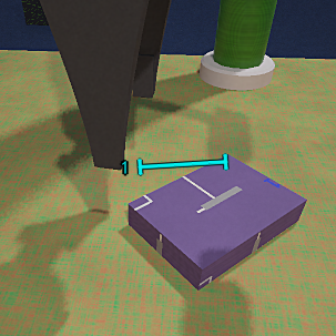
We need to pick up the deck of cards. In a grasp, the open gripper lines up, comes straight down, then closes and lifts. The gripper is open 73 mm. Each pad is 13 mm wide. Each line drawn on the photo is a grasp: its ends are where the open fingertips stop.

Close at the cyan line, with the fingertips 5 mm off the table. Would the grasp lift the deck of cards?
No.
